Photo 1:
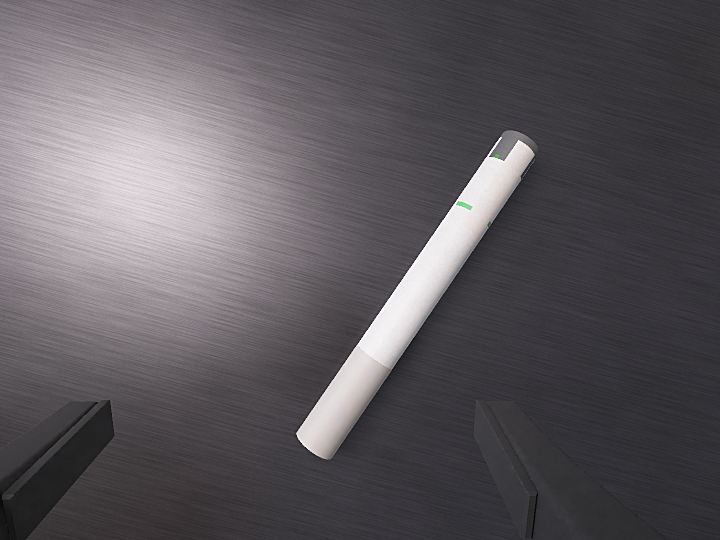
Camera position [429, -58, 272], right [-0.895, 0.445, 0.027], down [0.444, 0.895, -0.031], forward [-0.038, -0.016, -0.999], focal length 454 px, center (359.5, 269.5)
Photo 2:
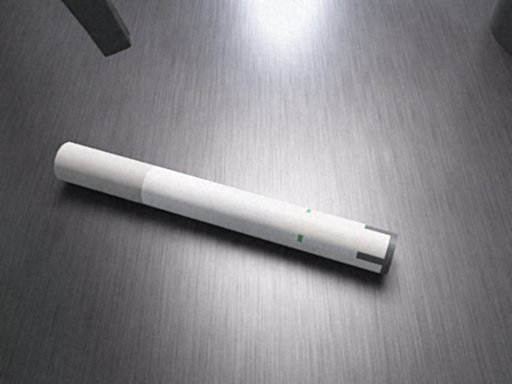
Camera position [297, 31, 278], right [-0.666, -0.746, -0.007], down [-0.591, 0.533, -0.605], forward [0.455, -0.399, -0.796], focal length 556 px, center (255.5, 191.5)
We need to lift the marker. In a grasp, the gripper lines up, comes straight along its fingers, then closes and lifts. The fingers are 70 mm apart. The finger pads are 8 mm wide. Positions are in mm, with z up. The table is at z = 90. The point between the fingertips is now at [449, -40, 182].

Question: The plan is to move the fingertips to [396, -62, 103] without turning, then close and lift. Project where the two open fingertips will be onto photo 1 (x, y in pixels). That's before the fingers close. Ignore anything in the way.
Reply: [328, 234] and [514, 235]

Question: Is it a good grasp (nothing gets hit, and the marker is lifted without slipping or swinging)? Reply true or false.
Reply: false
